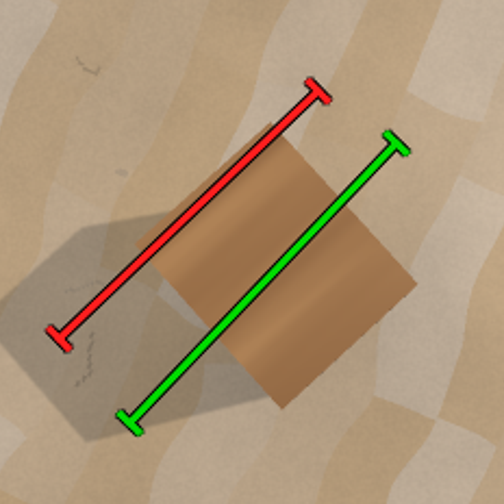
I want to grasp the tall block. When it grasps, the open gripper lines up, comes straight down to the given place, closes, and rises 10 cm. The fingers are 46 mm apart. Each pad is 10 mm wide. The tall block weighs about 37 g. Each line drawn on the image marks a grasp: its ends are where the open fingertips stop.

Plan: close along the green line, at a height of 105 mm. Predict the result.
The fingers miss it, and close on air.
